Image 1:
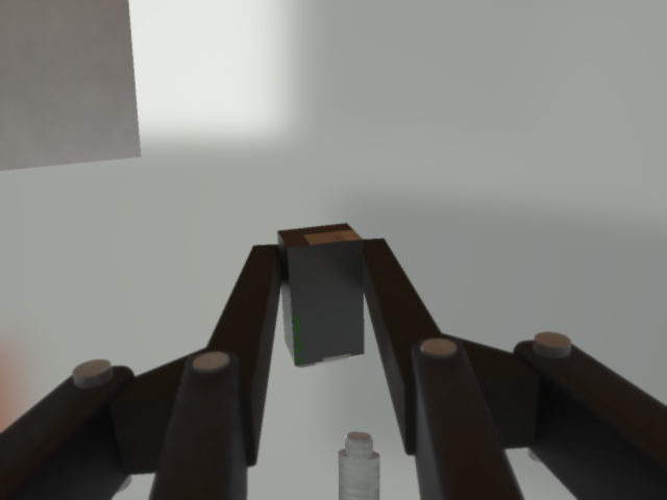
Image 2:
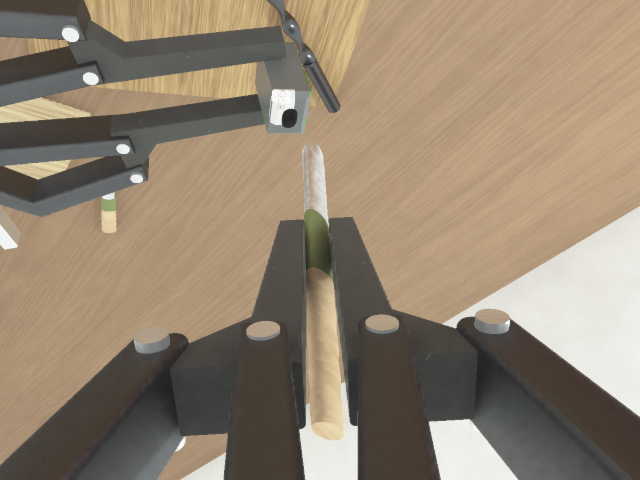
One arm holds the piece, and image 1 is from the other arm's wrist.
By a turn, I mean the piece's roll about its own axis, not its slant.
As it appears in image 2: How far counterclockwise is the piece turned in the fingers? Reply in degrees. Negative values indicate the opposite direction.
15.9
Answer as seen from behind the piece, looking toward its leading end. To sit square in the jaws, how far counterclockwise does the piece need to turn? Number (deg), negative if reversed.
-15.9
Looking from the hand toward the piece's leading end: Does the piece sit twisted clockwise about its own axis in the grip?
no
